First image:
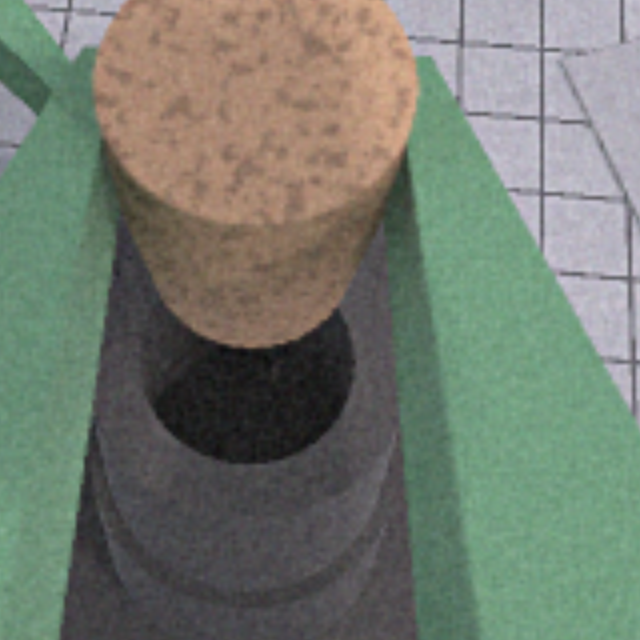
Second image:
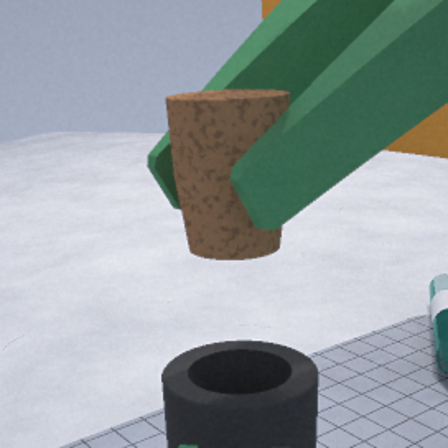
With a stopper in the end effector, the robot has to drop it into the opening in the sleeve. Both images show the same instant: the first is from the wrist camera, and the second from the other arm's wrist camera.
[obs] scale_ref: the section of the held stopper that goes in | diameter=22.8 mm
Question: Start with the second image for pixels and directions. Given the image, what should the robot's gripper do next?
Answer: It's lined up and straight, so slide it straight in.
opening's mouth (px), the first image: [246, 357]
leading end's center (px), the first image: [250, 250]
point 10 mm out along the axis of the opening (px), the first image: [247, 324]
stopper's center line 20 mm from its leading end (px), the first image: [253, 150]
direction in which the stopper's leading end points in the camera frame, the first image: [0.05, 0.51, 0.86]
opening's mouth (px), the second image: [239, 370]
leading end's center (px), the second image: [234, 247]
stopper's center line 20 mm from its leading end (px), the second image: [230, 151]
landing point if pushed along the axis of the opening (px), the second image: [239, 370]
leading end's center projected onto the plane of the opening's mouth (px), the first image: [247, 356]
